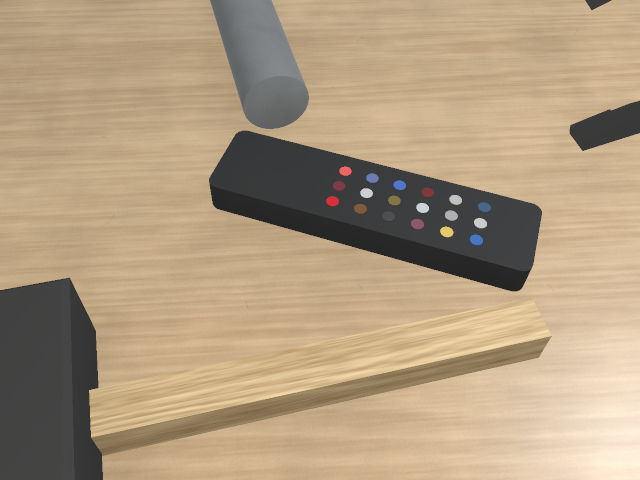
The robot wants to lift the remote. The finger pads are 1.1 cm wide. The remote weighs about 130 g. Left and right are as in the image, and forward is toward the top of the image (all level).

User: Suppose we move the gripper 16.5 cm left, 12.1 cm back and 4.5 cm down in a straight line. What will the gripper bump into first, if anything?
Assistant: Nothing
